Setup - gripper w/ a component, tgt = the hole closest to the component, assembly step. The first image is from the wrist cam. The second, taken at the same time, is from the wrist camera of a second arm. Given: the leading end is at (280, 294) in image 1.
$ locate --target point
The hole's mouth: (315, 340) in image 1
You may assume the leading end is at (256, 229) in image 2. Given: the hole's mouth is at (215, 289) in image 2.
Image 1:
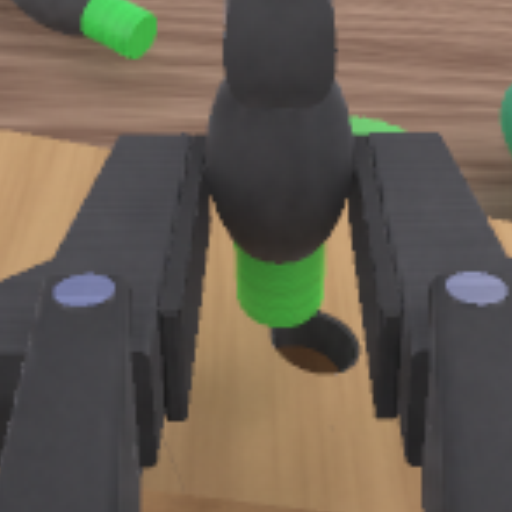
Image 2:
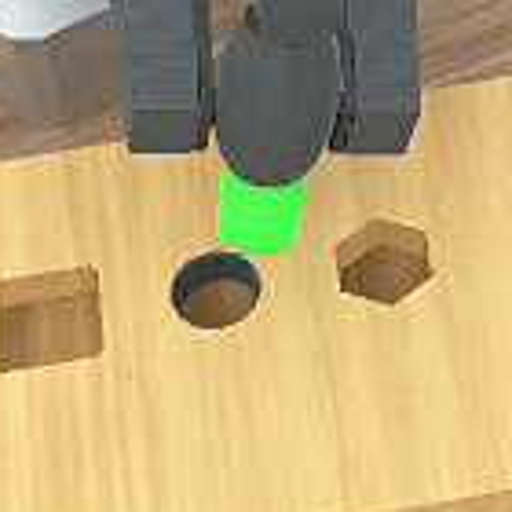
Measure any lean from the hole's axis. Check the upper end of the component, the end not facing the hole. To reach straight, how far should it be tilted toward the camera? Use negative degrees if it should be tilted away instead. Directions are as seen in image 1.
-15°

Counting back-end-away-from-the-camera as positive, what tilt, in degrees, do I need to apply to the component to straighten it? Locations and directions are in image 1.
15 degrees

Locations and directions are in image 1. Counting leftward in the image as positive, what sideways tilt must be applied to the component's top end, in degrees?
-11°

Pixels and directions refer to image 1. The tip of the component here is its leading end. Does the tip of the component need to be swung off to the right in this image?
No.

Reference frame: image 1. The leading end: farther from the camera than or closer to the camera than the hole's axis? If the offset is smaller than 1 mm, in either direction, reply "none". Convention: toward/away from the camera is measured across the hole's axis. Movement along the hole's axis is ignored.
Closer

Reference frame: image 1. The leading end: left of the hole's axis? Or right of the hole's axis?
Left

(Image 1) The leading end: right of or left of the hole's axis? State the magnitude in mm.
6.0 mm left
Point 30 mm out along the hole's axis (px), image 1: (381, 152)
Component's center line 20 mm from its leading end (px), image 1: (279, 180)
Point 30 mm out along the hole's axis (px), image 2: (182, 159)
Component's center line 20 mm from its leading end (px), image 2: (273, 113)
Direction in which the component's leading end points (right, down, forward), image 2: [-0.15, 0.74, 0.66]
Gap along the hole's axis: 8.7 mm
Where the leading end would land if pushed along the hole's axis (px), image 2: (264, 265)
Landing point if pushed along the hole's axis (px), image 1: (264, 345)

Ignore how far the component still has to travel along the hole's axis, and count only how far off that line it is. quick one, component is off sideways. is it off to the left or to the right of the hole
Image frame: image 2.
to the right
